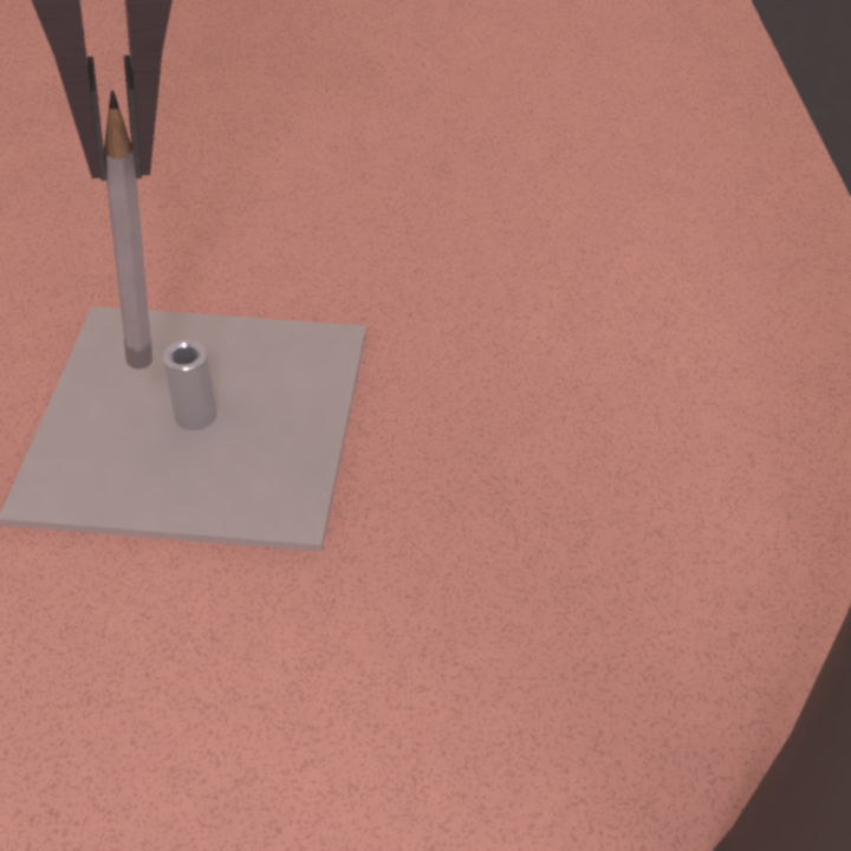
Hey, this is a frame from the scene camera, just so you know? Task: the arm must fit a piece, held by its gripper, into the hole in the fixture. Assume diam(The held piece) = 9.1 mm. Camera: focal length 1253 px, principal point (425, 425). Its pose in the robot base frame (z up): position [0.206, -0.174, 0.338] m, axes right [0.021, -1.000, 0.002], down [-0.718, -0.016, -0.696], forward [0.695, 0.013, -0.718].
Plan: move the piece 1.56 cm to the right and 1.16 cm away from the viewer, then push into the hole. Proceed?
No. Tilt the piece's back end 4° to the left and 9° away from the viewer, pivoting on its leading end. Then make that move, and guide it straight in.
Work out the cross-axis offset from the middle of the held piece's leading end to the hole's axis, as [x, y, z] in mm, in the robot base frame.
[15.6, -11.5, 0.0]
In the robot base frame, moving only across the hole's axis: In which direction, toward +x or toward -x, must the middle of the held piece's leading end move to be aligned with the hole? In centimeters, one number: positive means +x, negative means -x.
1.56
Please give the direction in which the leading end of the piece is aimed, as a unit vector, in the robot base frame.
[0.13, 0.12, -0.98]
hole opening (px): (184, 353)
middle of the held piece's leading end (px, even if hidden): (139, 360)
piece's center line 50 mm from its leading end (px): (129, 258)
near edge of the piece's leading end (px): (140, 368)
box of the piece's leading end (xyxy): [128, 352, 150, 368]
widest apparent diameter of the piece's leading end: 21 px
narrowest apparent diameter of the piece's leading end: 16 px
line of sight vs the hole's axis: 48°
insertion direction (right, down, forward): [0.00, 0.70, 0.72]
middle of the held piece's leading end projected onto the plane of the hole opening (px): (144, 383)
